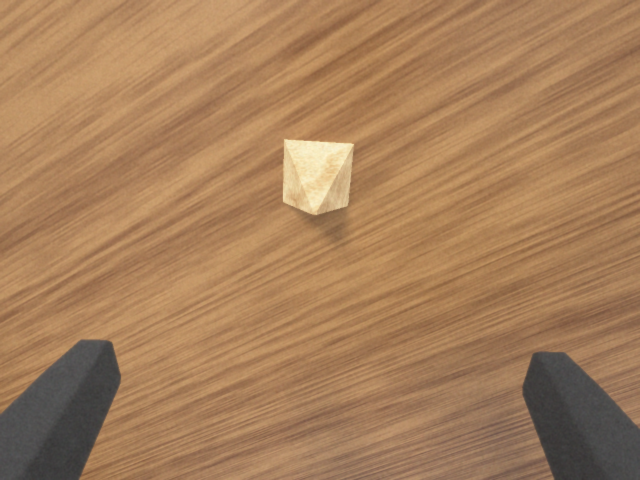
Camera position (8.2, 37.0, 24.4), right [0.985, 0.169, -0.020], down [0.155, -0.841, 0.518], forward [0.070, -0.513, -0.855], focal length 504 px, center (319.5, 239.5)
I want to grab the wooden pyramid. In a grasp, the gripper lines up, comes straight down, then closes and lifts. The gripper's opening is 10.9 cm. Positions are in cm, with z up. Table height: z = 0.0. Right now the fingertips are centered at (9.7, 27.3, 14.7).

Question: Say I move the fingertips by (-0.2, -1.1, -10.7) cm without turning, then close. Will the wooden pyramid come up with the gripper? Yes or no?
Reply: Yes
